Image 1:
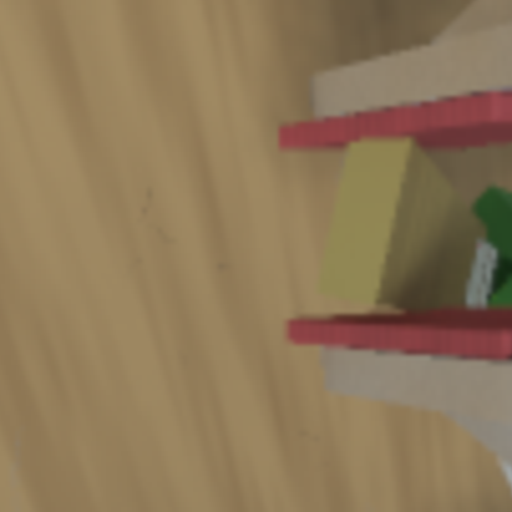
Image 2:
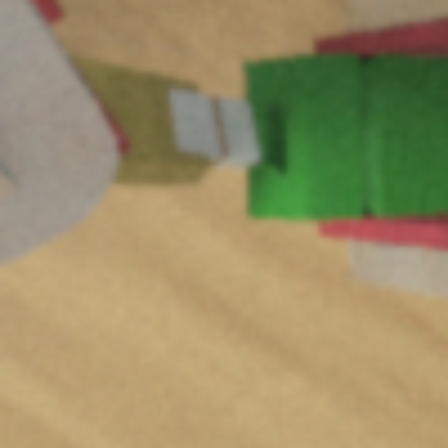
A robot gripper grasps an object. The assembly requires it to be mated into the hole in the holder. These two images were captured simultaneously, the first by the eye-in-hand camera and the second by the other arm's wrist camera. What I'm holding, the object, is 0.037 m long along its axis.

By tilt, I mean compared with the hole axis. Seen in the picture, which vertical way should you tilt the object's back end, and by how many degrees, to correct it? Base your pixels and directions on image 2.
Down, 7.7°
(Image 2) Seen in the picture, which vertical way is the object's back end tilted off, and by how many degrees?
Up, 7.7°
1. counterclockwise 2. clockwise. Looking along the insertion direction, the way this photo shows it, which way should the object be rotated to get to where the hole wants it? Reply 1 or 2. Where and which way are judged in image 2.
2
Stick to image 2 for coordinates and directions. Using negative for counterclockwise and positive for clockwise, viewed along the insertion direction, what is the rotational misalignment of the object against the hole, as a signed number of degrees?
-32.6°
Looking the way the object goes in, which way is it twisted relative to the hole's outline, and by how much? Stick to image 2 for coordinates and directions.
Counterclockwise, 32.6°
